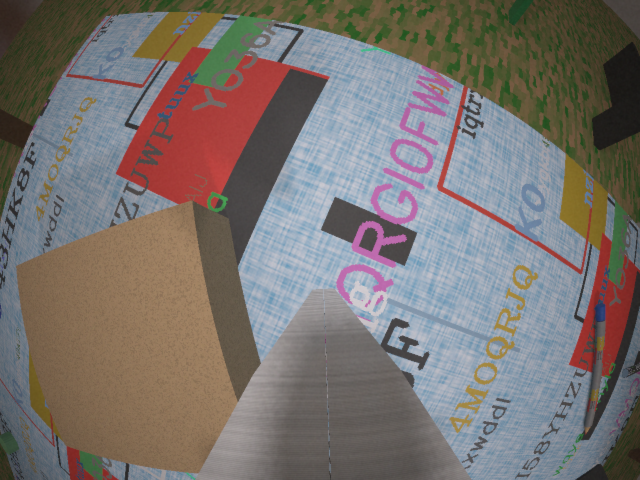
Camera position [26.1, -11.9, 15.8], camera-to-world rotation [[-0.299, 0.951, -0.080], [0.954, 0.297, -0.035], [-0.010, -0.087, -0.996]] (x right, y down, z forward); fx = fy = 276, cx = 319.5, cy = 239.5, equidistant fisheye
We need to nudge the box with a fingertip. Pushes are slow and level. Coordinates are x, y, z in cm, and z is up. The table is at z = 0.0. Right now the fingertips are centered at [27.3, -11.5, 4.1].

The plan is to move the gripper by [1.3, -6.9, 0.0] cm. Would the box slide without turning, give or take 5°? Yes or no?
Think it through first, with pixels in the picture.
The push goes from [323, 293] to [174, 270].
In the picture, it goes mostly left.
The center of mass is at [122, 352]. Projected to the push's height, it's at [106, 358].
The push's line passes above the center of mass.
Pushing left, above the center of mass, turns it counterclockwise.
Answer: No
